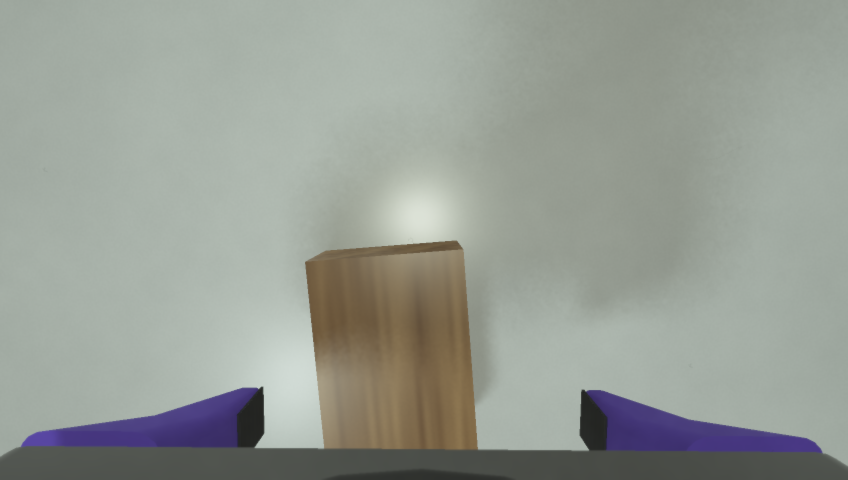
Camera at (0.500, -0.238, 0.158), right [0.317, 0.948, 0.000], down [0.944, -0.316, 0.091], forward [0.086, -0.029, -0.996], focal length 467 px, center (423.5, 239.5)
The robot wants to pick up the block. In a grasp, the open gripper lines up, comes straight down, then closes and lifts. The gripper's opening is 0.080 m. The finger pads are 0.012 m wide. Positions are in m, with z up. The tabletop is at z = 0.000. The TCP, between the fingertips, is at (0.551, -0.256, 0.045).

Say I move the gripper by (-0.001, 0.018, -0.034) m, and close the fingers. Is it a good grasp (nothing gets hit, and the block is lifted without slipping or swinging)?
No
